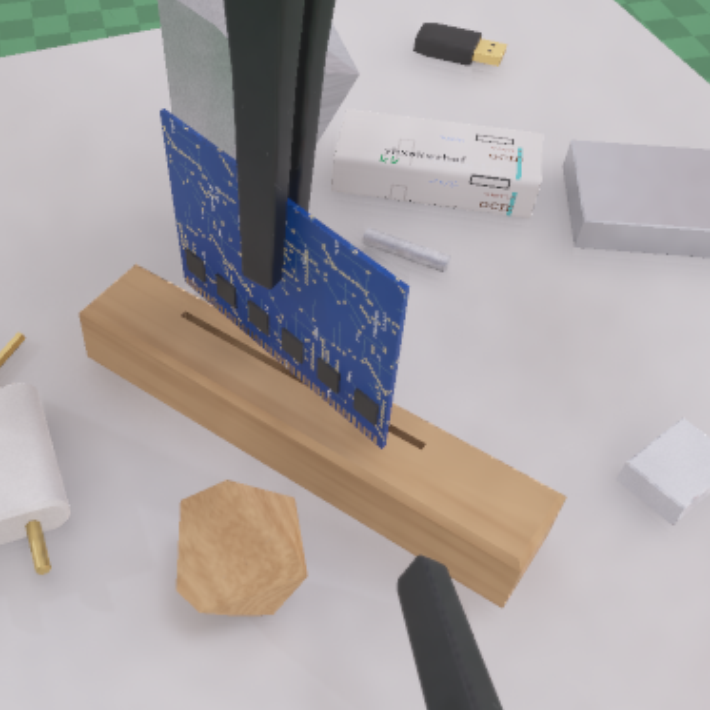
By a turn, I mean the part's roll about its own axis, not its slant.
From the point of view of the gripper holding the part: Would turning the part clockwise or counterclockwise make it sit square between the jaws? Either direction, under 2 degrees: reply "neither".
Counterclockwise

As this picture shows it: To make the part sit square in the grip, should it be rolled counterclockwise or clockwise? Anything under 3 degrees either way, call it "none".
Counterclockwise

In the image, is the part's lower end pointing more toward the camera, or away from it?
Away

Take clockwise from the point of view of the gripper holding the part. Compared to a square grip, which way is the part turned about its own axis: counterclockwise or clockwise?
Clockwise
